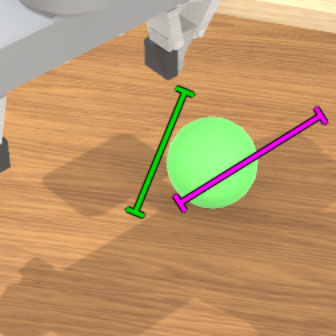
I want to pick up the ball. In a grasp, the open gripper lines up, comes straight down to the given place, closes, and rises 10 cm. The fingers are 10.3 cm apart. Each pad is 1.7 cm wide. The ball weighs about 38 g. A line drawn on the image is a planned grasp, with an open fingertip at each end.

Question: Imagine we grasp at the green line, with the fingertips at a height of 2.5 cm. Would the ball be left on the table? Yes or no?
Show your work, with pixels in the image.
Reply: Open fingertips: (135, 212) and (184, 91)
Way in: clear.
The fingers overlap it by 1.2 cm from their tips.
They meet a corner or a slope.
That's too steep for friction to hold.
Answer: Yes
